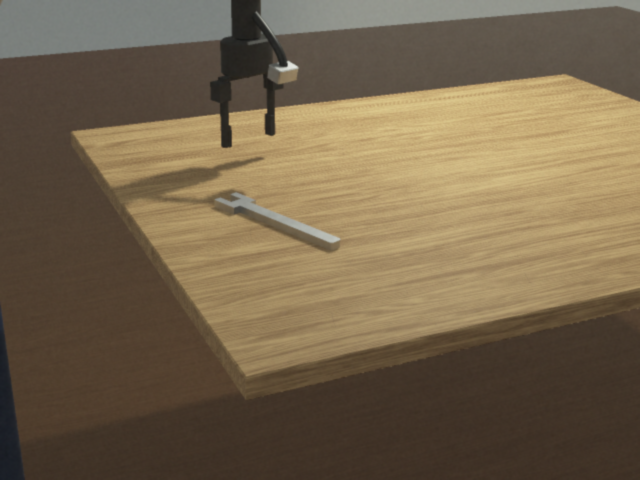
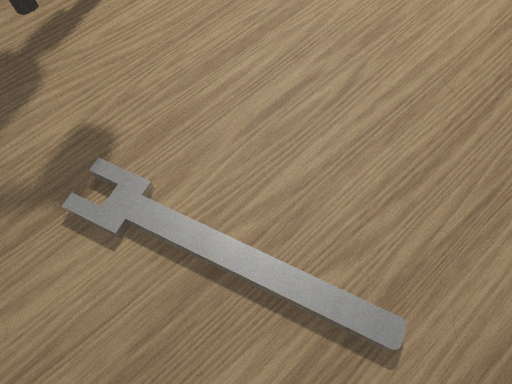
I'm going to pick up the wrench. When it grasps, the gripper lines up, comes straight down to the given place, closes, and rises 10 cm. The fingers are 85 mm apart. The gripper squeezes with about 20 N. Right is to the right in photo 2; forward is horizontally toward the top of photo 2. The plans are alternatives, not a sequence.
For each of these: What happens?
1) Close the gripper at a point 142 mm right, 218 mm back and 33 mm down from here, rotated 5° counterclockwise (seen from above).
It's held firmly, and lifts cleanly.
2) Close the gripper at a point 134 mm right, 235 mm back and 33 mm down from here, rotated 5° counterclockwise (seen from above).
It's held firmly, and lifts cleanly.
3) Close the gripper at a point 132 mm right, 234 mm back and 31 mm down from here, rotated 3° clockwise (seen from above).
It's held firmly, and lifts cleanly.
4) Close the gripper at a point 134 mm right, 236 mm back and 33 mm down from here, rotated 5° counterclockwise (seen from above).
It's held firmly, and lifts cleanly.
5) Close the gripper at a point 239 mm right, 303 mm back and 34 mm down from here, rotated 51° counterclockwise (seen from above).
A finger hits the wrench on the way in.
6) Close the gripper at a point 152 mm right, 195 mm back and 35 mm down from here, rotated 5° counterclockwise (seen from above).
A finger hits the wrench on the way in.
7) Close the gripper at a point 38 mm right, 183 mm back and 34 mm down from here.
It swings in the fingers, since they grip too far from its center of mass.
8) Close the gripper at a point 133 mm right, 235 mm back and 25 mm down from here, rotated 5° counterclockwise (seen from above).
The fingers miss it, and close on air.
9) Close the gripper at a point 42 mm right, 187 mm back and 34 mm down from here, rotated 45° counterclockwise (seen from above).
It swings in the fingers, since they grip too far from its center of mass.
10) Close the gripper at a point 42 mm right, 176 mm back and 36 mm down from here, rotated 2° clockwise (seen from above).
It swings in the fingers, since they grip too far from its center of mass.
